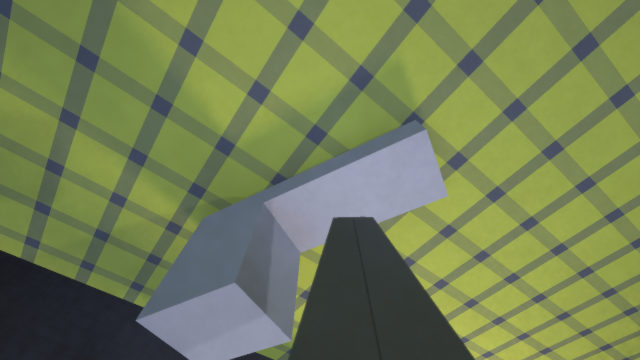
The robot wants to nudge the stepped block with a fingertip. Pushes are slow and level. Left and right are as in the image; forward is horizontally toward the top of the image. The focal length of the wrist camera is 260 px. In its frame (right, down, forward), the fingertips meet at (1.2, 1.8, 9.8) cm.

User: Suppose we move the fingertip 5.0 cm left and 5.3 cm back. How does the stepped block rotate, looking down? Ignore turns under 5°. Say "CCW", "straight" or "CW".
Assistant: straight
